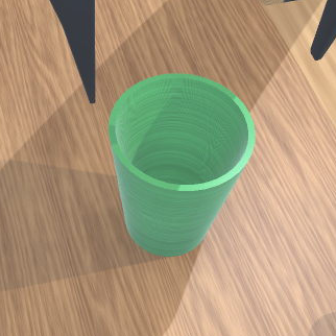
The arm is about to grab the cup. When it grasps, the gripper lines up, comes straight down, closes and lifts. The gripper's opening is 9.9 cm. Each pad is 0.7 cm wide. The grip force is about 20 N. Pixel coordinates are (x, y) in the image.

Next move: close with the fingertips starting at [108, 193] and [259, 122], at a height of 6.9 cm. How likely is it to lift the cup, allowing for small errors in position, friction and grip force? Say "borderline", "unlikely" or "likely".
likely
